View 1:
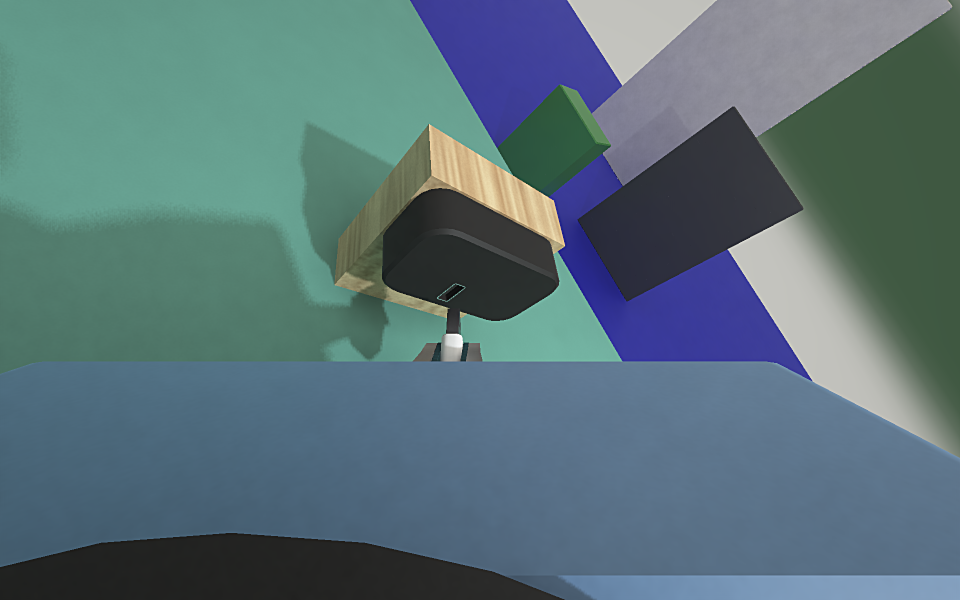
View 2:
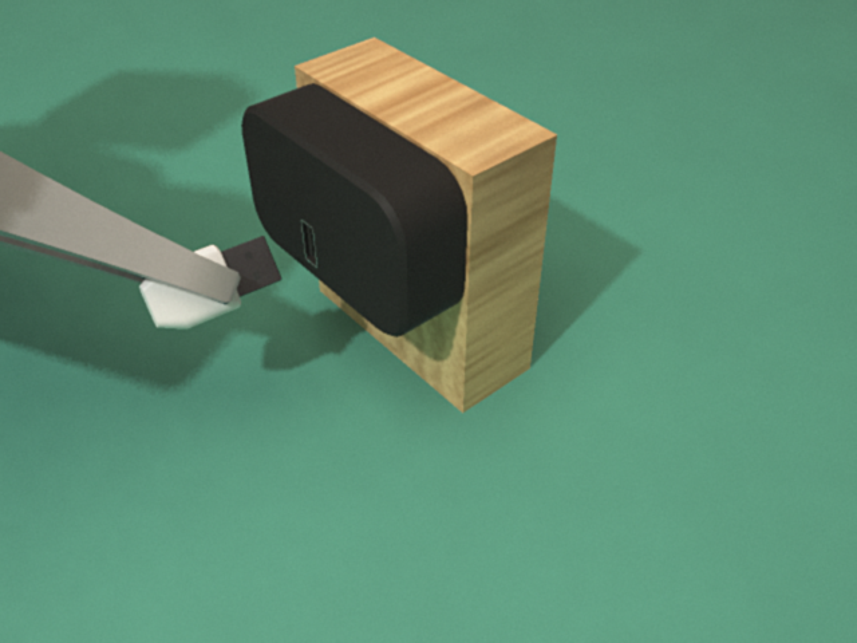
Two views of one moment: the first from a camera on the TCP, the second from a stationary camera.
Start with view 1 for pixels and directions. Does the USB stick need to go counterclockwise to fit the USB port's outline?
No
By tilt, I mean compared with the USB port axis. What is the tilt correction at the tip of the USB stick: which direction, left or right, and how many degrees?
Left, 6°
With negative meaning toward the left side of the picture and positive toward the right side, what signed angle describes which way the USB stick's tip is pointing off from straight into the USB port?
+6°
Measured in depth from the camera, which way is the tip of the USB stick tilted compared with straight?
Away from the camera
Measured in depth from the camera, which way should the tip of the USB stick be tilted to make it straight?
Toward the camera
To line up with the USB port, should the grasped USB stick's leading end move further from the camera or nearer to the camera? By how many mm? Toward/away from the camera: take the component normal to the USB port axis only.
further, 1 mm
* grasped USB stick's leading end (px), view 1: (454, 316)
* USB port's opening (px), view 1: (450, 292)
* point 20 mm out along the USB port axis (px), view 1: (454, 337)
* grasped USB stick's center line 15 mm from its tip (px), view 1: (452, 350)
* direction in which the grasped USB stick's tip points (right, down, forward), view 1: [0.00, -0.83, 0.56]
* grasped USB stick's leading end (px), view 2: (271, 258)
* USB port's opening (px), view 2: (309, 243)
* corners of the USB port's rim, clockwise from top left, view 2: (301, 220), (312, 228), (316, 267), (306, 258)
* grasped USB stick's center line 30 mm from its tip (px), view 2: (157, 303)
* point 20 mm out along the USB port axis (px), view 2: (242, 276)
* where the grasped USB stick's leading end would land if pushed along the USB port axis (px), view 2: (308, 240)
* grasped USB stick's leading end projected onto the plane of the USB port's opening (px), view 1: (452, 291)
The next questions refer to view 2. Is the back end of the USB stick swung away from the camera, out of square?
Yes
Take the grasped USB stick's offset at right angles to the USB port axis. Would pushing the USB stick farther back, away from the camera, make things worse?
No
